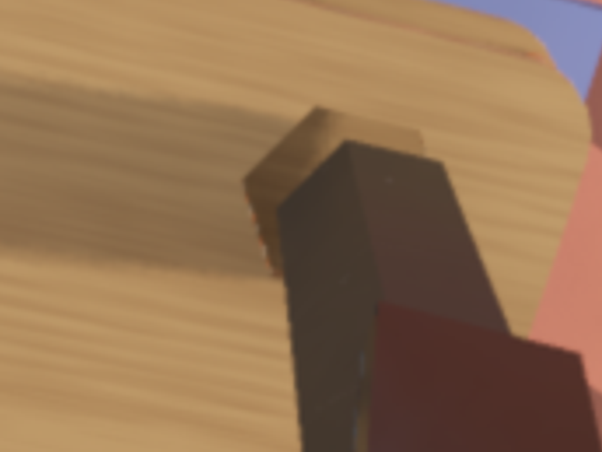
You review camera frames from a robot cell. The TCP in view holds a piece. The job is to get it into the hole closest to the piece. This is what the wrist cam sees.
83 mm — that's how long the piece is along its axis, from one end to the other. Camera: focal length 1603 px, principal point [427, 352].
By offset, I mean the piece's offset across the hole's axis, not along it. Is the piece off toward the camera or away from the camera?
away from the camera

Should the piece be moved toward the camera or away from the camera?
toward the camera

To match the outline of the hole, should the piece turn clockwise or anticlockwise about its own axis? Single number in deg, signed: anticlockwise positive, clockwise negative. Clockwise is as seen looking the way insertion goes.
0

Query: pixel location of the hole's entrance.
[344, 204]

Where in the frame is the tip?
[372, 229]

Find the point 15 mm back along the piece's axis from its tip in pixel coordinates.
[384, 276]

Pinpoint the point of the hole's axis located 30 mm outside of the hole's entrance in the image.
[364, 299]

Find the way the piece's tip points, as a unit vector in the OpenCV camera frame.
[-0.12, -0.42, 0.90]

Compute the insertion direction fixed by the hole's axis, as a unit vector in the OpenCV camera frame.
[-0.12, -0.42, 0.90]

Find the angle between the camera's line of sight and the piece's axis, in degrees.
21

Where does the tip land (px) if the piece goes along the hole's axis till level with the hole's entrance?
[367, 209]
